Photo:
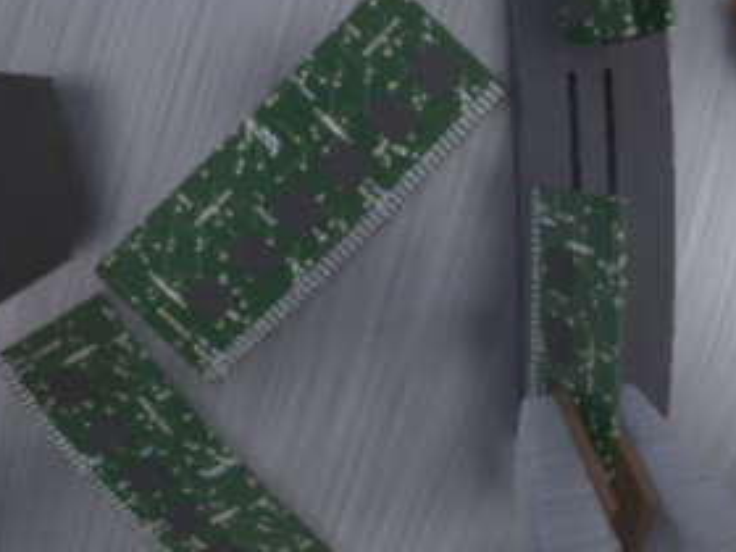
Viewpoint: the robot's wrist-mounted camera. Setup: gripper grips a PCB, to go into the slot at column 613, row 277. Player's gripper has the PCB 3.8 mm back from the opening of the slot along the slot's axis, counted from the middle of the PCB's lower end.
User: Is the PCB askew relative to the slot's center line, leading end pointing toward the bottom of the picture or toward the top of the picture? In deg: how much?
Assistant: 2° down
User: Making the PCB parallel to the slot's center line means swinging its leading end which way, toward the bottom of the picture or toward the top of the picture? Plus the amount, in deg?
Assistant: 2° up
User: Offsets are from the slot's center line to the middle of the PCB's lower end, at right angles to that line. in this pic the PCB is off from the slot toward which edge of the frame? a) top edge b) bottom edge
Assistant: b
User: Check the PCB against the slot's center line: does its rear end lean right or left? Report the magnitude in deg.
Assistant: 5° right
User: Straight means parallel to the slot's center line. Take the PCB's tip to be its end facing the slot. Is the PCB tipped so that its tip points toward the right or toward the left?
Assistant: Its tip points toward the left.
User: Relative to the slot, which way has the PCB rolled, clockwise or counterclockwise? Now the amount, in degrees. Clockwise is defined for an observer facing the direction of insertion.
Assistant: 2° clockwise
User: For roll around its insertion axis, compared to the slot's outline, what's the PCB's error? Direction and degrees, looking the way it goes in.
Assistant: Clockwise 2°
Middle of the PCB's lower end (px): (532, 391)
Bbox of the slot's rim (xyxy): [602, 76, 612, 451]
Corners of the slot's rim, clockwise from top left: (603, 77), (612, 76), (610, 449), (602, 451)
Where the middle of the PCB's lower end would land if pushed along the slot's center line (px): (527, 385)
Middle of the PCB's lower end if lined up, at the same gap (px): (620, 281)
